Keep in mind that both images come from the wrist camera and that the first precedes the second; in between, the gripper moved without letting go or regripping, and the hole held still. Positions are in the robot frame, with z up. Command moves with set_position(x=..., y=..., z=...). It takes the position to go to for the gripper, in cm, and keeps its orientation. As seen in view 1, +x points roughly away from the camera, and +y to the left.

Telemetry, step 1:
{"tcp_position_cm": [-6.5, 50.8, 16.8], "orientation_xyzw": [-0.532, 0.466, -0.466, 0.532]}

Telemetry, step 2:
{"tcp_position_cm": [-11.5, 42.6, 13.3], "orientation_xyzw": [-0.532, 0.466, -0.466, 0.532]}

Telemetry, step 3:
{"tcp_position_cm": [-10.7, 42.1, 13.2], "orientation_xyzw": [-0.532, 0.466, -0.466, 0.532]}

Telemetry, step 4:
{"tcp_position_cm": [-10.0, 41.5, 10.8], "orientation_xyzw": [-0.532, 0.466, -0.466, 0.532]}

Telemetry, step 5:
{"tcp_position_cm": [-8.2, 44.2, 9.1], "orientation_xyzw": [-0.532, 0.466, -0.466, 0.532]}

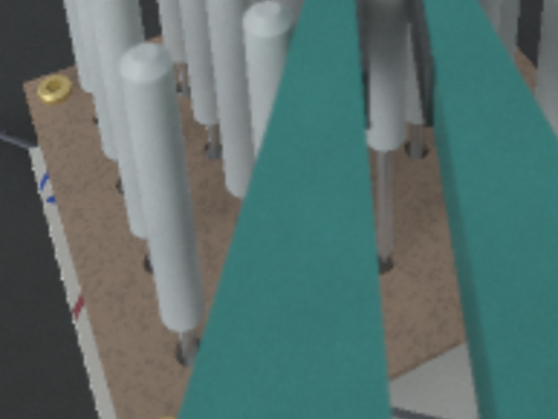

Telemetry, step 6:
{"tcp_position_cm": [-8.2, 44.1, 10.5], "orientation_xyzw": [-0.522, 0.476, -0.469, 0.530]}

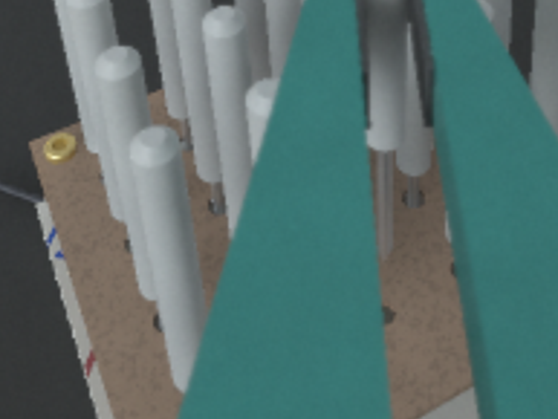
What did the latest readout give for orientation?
[-0.522, 0.476, -0.469, 0.530]

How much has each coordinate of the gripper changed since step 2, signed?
[3.3, 1.5, -2.8]

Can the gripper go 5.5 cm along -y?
set_position(x=-8.2, y=38.6, z=10.5)
